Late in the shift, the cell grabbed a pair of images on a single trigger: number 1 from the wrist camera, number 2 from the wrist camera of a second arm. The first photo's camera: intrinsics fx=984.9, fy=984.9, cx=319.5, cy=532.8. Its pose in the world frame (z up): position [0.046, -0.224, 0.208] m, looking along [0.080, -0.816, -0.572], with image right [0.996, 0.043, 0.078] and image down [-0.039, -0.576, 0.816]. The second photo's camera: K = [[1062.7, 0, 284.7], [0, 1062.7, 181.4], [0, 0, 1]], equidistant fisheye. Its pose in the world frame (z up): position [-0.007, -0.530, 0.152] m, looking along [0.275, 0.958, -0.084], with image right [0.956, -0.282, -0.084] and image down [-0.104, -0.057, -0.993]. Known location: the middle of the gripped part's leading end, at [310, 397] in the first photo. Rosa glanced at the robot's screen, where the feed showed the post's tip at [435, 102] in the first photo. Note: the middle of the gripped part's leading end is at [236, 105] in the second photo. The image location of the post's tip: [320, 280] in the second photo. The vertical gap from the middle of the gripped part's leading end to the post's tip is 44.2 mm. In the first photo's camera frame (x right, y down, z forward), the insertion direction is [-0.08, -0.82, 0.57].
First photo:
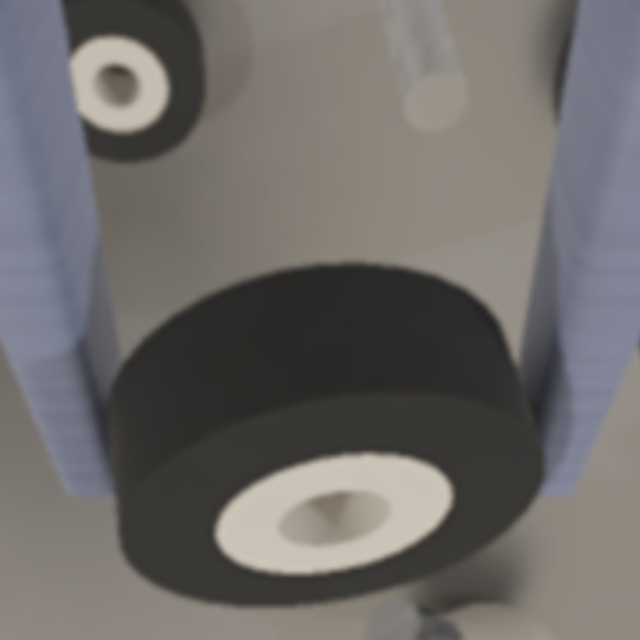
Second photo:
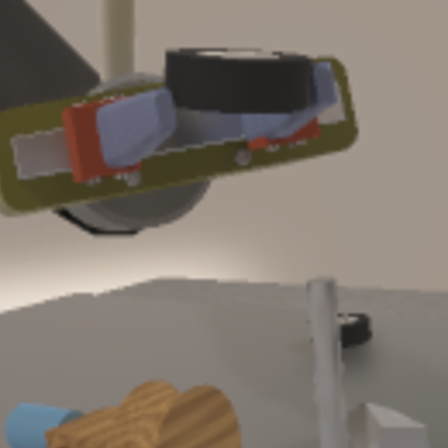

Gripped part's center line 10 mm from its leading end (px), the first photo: [330, 497]
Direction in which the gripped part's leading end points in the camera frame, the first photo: [-0.17, -0.88, 0.45]
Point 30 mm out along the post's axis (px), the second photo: [311, 157]
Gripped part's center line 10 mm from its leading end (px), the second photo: [238, 63]
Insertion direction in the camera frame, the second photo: [0.08, 0.99, 0.08]
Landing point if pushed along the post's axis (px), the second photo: [252, 289]
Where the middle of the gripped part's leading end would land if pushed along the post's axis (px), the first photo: [281, 105]
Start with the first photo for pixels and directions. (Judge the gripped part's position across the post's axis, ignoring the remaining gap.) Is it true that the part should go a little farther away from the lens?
Yes
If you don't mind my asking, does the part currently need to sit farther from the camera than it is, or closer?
farther
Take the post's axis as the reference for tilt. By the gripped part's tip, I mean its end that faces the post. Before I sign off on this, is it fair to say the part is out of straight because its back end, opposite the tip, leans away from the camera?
Yes
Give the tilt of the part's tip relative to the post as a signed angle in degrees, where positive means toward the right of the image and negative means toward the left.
-4°
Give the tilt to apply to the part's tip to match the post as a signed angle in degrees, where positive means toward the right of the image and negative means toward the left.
+4°
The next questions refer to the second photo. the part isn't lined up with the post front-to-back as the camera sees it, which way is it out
forward, toward the camera
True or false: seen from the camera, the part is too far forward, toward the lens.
True
